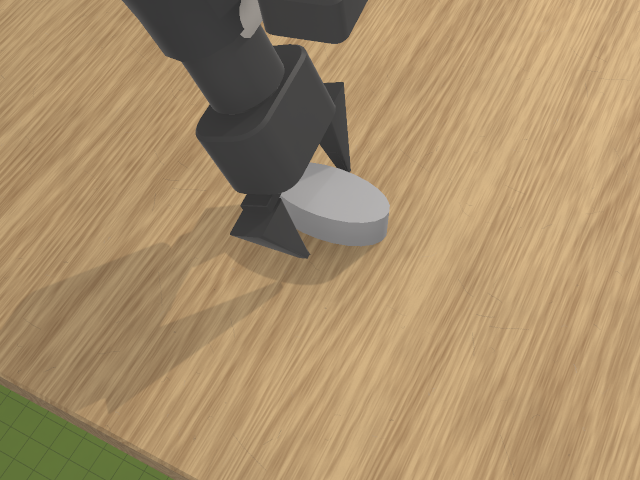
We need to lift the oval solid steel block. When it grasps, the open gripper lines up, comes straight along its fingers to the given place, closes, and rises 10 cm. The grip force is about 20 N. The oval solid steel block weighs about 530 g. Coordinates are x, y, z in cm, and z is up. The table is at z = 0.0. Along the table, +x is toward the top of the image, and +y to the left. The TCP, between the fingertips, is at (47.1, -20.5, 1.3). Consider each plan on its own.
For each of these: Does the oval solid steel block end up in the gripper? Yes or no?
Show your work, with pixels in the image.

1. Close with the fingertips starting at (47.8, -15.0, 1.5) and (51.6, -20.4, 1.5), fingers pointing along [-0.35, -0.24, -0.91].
Open fingertips: (240, 203) and (323, 156)
Their height above the table: 1.5 cm
Way in: clear.
The fingers overlap it by 1.3 cm from their tips.
They meet a corner or a slope.
That's too steep for friction to hold.
Answer: No

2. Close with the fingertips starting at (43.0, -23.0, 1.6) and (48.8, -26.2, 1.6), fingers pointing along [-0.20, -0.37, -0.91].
Open fingertips: (367, 265) and (412, 188)
Their height above the table: 1.6 cm
Way in: clear.
The fingers overlap it by 1.5 cm from their tips.
They meet a corner or a slope.
That's too steep for friction to hold.
Answer: No

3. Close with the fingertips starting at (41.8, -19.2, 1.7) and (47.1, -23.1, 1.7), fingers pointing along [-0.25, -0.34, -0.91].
Open fingertips: (305, 282) and (366, 209)
Their height above the table: 1.7 cm
Way in: a finger hits the oval solid steel block at (357, 194).
Answer: No
